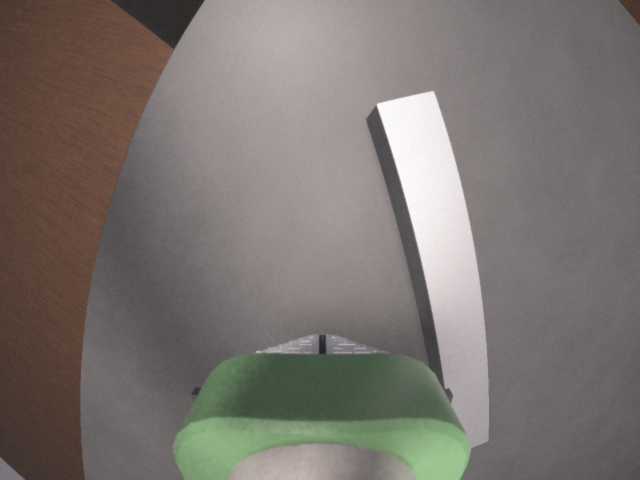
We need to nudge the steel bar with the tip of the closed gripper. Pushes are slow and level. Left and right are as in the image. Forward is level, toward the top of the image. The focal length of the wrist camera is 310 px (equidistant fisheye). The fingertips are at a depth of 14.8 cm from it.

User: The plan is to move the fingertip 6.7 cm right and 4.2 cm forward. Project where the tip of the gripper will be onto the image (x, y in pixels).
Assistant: (461, 264)

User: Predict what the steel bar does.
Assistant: It slides, and turns clockwise by about 20° (seen from above).

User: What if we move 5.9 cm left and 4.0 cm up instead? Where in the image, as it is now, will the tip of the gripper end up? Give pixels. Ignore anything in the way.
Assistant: (178, 387)

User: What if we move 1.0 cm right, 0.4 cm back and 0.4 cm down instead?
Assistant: (341, 349)

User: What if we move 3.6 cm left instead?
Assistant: (250, 344)

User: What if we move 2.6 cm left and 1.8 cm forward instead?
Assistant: (268, 313)

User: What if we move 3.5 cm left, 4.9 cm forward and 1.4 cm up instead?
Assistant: (238, 258)
